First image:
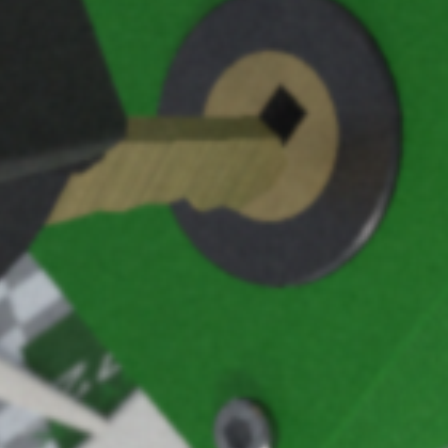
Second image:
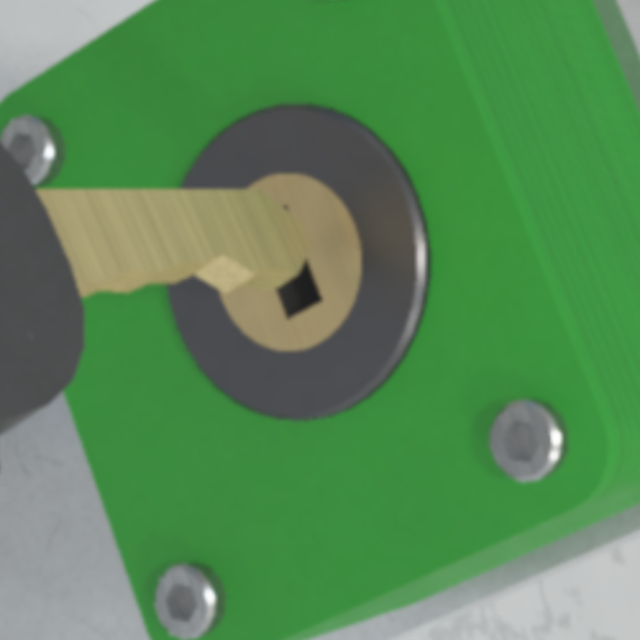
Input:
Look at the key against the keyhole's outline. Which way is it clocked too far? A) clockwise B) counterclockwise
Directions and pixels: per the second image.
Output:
B
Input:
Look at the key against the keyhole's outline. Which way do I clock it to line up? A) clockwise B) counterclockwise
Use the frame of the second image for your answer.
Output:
A
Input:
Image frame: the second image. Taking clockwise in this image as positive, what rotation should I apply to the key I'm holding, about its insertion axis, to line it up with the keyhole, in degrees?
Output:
+4°
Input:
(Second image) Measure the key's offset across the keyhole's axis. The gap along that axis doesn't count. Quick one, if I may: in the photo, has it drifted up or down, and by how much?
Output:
Up, 1.4 mm
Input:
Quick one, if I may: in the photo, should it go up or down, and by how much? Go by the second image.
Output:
Down, 1.4 mm
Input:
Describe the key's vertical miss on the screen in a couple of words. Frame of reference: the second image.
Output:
Too far up
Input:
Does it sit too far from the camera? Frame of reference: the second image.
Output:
No.
